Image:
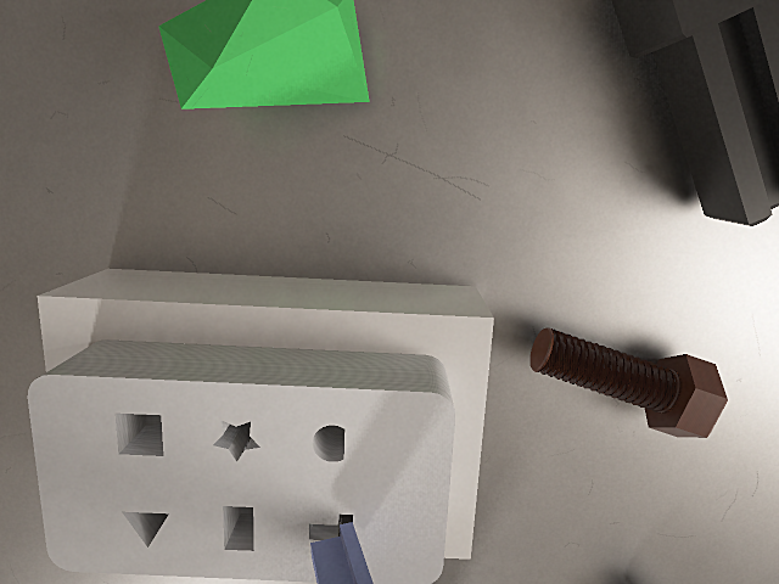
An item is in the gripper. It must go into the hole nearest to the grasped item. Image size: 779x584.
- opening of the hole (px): (330, 532)
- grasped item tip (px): (332, 545)
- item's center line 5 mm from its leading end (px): (337, 563)
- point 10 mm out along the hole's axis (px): (323, 571)
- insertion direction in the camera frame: [0.00, -0.24, 0.97]
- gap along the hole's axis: 3.6 mm
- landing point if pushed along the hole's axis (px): (334, 532)
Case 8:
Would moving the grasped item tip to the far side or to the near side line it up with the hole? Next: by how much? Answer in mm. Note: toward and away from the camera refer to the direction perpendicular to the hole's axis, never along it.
far side, 0.3 mm
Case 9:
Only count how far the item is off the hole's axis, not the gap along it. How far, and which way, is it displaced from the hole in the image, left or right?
0.7 mm right
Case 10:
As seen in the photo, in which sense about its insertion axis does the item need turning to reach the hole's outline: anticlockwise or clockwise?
clockwise
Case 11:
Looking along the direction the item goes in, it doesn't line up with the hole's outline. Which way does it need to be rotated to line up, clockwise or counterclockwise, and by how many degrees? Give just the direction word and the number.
clockwise 4
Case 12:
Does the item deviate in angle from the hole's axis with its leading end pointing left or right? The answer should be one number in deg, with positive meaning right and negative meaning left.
-17
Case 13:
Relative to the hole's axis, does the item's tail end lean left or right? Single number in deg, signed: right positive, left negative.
+17
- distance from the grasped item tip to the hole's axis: 0.8 mm
